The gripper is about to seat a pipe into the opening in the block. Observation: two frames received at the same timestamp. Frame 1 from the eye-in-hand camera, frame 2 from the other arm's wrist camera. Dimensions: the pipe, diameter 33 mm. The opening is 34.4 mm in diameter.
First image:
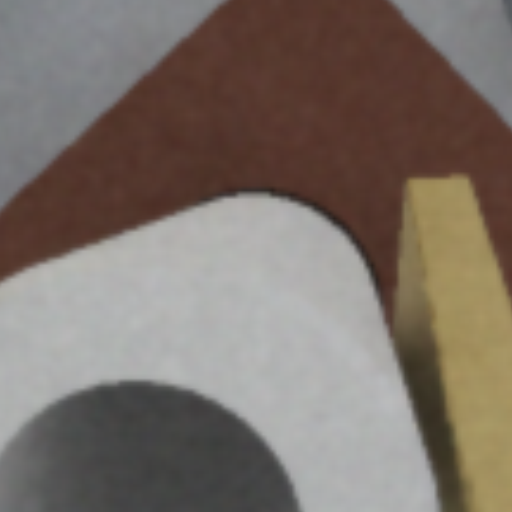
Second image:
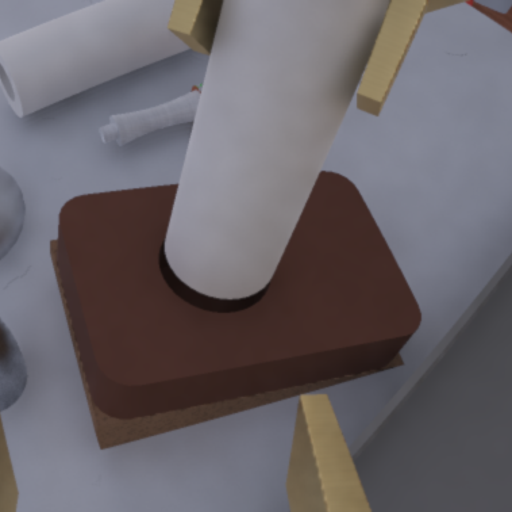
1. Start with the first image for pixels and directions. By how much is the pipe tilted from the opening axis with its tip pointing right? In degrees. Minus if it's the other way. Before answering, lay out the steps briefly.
Tip at x=252, y=318
50 mm back along its center line: x=226, y=371
If it were straight, that would be at x=226, y=370
The difference has a component of 0.1 px left
At about 10.02 px/mm, that's 0.1 / 10.02 = 0.0 mm
Its tail end leans asin(0.0 / 50) = 0° that way
Answer: 0

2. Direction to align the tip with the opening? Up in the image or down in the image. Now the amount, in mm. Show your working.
Tip at x=252, y=318, opening at x=256, y=312
Gap along the axis ≈ 6.0 mm
Pushed straight in, it lands at x=254, y=314
Its miss has a component of 1.2 px down in the image
Scale that way ≈ 7.32 px/mm
Offset = 1.2 / 7.32 = 0.2 mm
Answer: Up, 0.2 mm

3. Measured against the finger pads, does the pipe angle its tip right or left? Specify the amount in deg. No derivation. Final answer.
Right, 5°
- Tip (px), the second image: x=220, y=251
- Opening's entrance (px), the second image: x=215, y=264
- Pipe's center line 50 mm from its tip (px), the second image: x=264, y=125
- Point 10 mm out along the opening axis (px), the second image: x=223, y=243
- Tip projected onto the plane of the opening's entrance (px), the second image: x=216, y=264
